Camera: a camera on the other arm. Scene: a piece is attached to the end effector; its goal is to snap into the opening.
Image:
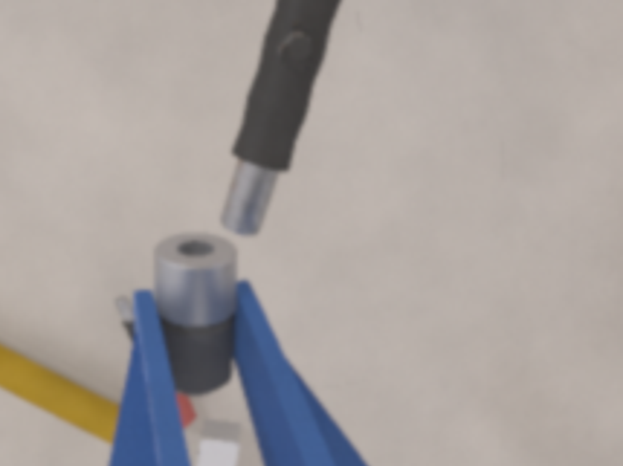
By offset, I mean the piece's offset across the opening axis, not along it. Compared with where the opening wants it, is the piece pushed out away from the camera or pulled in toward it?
Pulled in

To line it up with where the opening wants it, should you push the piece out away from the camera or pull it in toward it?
Push out

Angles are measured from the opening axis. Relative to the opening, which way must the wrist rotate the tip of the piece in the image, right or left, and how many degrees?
Right, 15 degrees

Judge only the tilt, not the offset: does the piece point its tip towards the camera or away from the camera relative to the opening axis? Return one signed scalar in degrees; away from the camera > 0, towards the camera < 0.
-3

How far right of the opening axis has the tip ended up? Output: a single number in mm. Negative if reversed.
5.7

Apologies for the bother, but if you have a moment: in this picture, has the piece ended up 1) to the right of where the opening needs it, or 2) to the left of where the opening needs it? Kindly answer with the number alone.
1
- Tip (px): [239, 228]
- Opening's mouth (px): [195, 248]
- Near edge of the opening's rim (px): [194, 256]
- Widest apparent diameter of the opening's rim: 38 px
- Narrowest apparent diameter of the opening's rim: 16 px
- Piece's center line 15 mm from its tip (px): [276, 108]

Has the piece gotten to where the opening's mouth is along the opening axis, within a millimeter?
No
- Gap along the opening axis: 11.9 mm
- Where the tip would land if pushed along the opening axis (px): [236, 315]
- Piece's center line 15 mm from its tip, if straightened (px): [241, 104]
